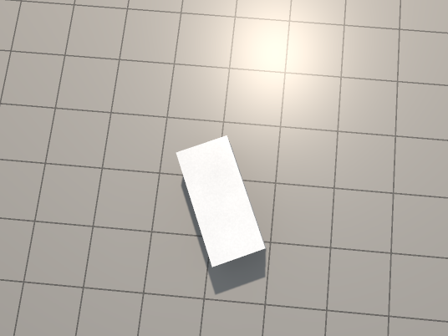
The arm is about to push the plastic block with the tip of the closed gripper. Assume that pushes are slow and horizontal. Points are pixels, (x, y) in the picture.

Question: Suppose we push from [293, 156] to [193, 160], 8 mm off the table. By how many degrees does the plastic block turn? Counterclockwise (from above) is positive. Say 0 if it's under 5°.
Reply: 49
